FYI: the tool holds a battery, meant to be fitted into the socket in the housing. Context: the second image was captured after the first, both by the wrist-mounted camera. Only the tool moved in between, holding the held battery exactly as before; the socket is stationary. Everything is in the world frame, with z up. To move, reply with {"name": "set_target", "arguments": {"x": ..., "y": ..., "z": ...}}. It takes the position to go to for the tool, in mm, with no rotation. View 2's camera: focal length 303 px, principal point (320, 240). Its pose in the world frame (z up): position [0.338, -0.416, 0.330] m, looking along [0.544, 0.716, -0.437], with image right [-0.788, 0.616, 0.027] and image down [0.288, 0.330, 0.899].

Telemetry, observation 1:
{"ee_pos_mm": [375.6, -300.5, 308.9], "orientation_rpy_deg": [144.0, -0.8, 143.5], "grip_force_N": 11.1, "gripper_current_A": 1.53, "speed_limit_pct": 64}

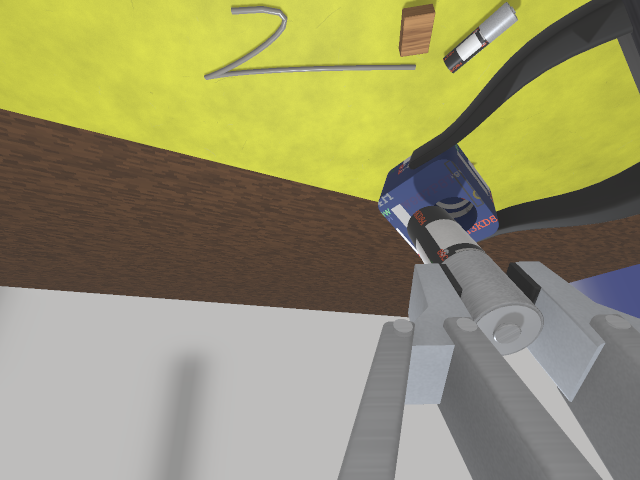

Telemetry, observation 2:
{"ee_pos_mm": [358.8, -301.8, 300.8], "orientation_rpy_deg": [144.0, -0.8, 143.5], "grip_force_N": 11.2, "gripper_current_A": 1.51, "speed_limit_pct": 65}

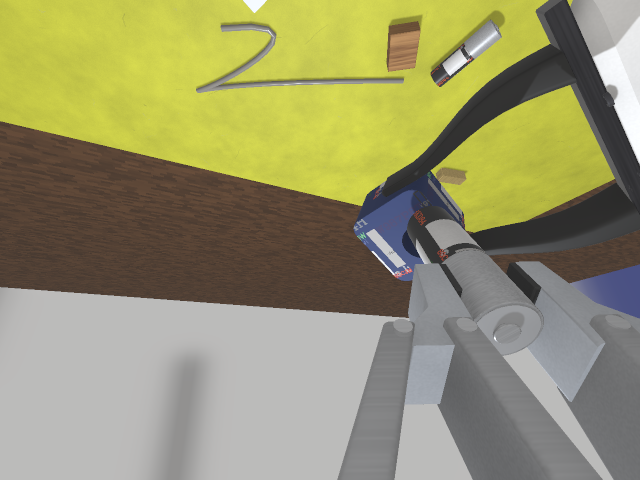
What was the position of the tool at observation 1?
[375.6, -300.5, 308.9]
